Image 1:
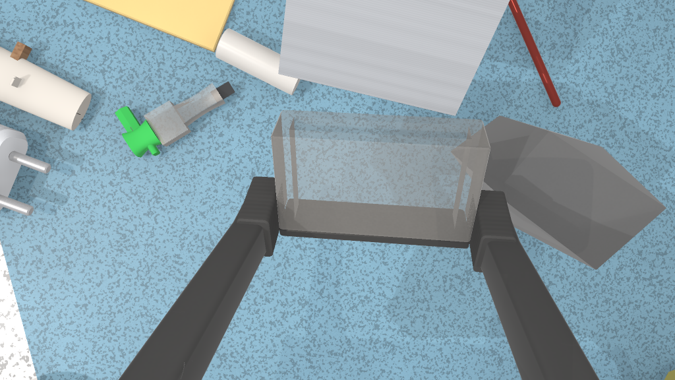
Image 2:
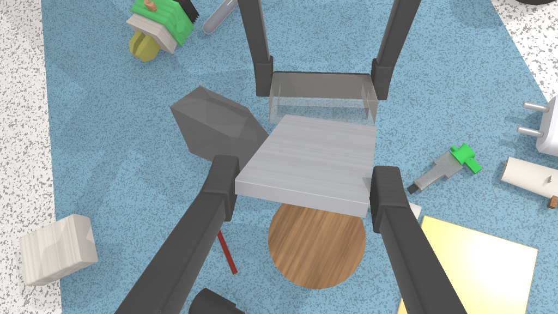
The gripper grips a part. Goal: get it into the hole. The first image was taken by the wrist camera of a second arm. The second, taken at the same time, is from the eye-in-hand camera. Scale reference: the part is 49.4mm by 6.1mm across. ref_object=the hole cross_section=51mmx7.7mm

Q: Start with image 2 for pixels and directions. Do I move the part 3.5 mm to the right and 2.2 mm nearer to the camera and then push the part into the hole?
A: Not yet. That move goes the wrong way. Swing the part's tail end 10° to the right and 13° further from the camera, pivoting on its tip. Shift the part 3.5 mm to the left and 2.2 mm nearer to the camera. Then slide it straight in.

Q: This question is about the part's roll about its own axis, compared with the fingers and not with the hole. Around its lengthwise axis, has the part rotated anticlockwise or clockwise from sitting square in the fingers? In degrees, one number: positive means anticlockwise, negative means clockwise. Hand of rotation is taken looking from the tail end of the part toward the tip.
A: -1
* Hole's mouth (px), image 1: (379, 127)
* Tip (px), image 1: (368, 88)
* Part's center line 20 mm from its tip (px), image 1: (386, 23)
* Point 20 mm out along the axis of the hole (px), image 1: (383, 60)
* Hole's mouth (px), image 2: (322, 112)
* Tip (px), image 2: (329, 125)
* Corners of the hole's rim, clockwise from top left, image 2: (277, 105), (369, 108), (367, 120), (277, 117)
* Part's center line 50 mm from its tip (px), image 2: (313, 163)
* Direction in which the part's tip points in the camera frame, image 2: [0.25, -0.40, 0.88]
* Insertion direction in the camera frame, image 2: [0.06, -0.58, 0.81]
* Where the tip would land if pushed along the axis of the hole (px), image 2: (328, 115)
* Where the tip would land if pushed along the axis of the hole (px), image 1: (366, 124)

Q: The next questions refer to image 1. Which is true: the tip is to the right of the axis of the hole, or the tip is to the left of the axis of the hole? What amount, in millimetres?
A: Left, 3.7 mm

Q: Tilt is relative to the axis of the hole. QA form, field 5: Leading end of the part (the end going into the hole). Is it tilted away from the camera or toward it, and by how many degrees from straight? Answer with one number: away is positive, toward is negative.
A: 11°
